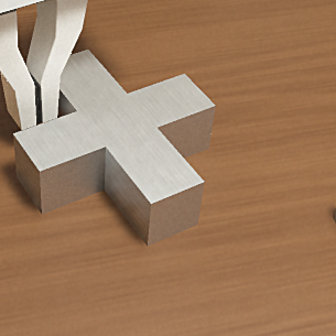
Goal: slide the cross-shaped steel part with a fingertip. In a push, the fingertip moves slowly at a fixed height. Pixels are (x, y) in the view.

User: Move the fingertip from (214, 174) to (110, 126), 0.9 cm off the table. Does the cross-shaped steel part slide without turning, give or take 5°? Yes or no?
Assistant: No
